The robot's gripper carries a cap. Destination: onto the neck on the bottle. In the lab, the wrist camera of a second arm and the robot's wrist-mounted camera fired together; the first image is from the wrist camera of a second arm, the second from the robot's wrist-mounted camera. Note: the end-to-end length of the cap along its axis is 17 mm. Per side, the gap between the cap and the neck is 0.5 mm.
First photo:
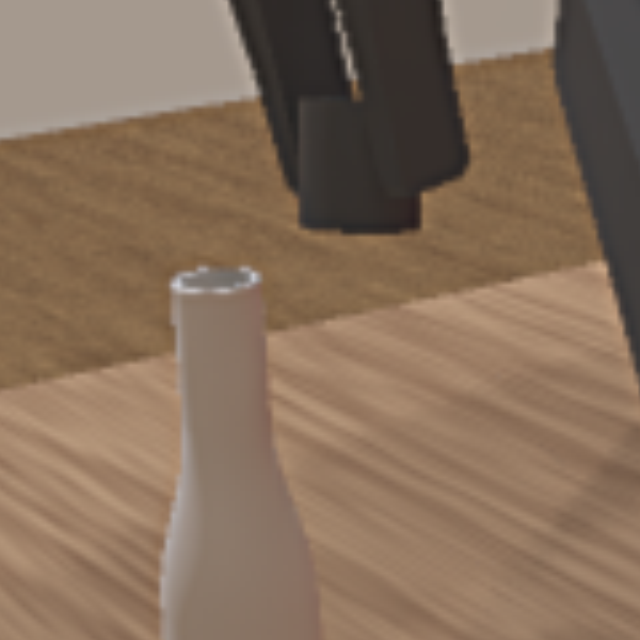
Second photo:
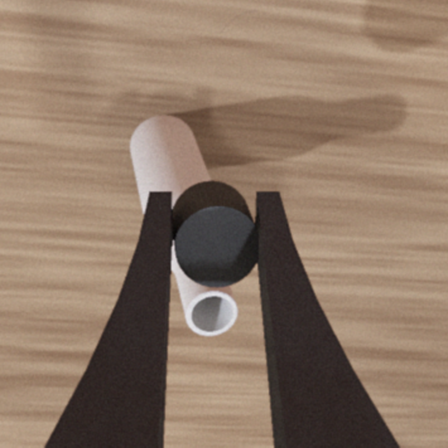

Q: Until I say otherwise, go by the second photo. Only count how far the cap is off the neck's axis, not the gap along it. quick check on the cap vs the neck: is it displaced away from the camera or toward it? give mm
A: toward the camera, 23.5 mm

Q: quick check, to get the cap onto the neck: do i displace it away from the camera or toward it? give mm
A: away from the camera, 23.5 mm

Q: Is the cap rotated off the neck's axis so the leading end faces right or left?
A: Right

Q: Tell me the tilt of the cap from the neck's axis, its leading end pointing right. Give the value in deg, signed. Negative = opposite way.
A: 2

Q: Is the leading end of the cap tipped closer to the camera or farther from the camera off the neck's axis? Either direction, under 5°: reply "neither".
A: Farther

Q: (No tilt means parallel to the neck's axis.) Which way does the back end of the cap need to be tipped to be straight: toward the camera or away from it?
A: The back end needs to be tipped away from the camera.
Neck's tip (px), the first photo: (216, 279)
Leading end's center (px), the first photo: (360, 228)
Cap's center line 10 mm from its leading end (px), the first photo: (360, 152)
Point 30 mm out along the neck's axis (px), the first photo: (198, 42)
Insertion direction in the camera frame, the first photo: [0.08, 0.99, 0.07]
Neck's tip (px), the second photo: (212, 314)
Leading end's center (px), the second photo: (210, 218)
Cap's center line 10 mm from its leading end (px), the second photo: (214, 234)
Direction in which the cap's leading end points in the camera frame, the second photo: [-0.07, -0.24, 0.97]
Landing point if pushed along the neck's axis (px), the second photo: (209, 214)
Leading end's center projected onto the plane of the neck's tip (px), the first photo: (361, 240)

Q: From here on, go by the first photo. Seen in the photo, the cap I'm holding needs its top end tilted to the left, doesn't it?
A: Yes

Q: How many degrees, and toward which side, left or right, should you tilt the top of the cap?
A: 4 degrees, left

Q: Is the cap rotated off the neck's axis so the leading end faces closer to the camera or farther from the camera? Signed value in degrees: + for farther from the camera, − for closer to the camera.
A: -9
